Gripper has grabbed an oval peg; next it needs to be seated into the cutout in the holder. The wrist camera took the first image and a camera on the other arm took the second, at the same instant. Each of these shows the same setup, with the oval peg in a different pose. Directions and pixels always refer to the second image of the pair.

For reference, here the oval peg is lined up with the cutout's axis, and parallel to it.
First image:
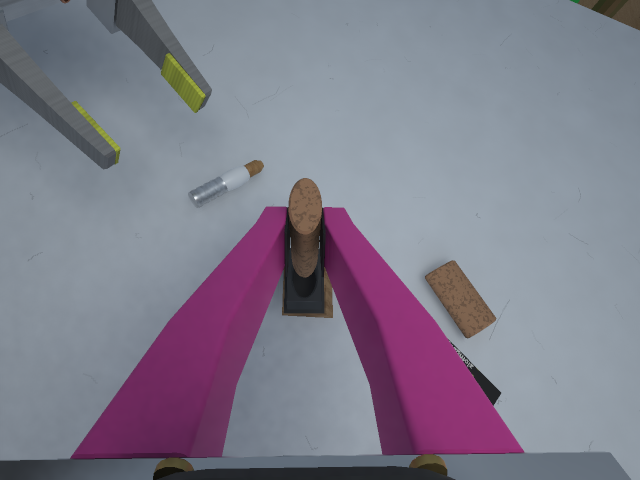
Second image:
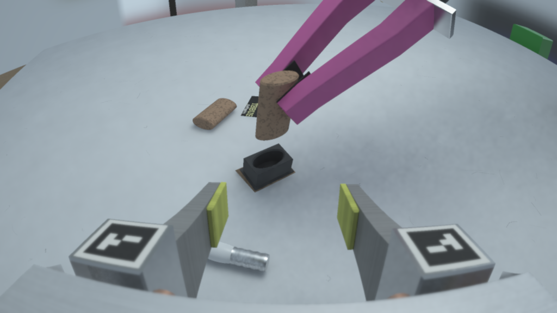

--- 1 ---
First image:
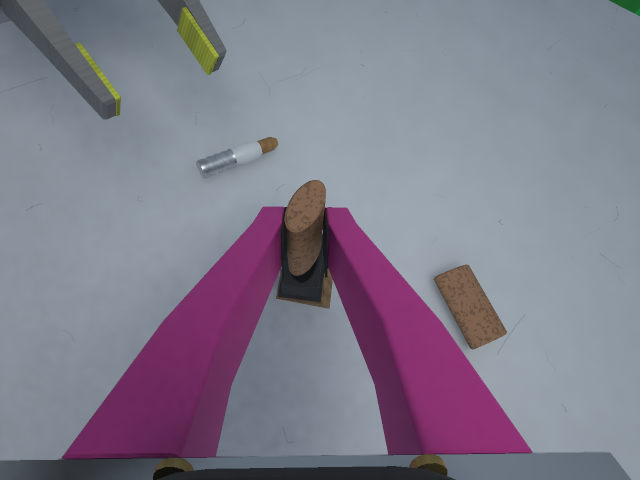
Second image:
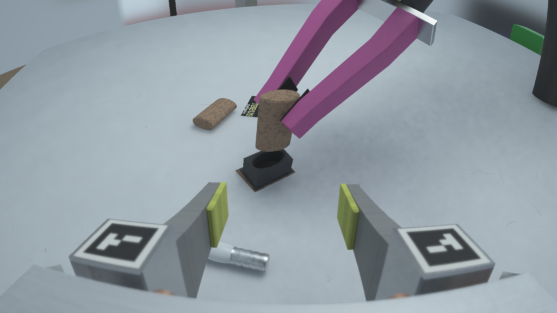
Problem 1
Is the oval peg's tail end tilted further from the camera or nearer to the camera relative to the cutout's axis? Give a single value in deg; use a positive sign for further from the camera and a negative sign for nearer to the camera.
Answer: 0
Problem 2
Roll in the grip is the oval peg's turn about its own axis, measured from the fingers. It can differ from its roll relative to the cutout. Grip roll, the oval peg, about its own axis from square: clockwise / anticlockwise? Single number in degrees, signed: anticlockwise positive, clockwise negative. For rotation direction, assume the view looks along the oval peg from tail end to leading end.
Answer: -24
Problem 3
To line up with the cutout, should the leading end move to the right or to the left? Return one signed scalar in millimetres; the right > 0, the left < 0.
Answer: -1.7
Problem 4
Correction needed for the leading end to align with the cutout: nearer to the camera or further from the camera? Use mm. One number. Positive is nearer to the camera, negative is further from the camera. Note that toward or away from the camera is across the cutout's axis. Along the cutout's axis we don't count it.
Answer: 2.7
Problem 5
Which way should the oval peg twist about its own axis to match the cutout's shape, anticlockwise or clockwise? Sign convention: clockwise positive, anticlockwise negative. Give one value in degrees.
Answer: -17
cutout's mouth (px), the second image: (268, 158)
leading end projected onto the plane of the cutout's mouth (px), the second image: (271, 156)

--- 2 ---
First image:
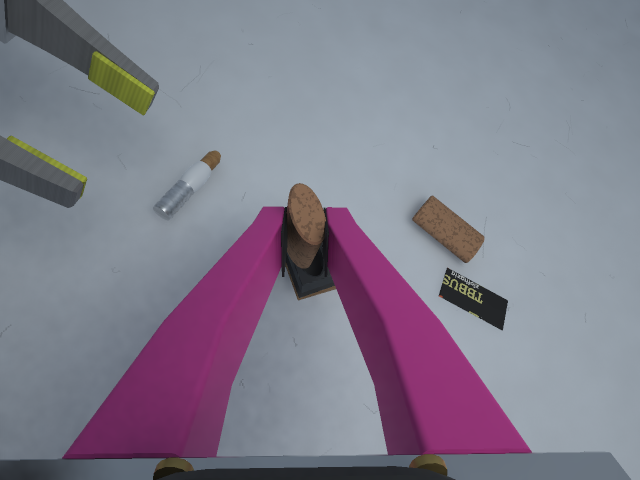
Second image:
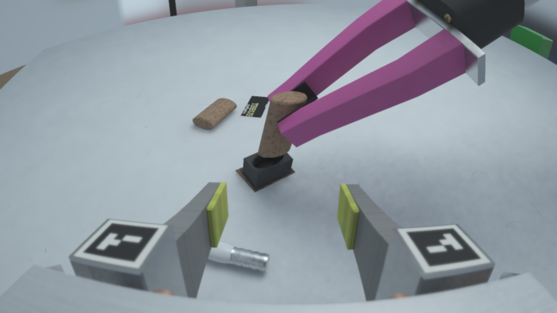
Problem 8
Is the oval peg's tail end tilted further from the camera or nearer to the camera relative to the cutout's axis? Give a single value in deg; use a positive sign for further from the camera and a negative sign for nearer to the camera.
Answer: 6
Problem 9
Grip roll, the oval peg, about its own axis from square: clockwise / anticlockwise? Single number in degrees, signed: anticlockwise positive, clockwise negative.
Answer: 18
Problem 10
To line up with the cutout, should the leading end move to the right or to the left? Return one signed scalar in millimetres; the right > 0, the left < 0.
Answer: -3.2
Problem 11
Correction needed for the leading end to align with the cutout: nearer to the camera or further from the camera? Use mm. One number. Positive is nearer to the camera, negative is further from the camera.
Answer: -5.3
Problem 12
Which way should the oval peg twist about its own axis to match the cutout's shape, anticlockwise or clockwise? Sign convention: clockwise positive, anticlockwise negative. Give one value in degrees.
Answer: -2
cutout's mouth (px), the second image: (268, 158)
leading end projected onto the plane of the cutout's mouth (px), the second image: (272, 164)
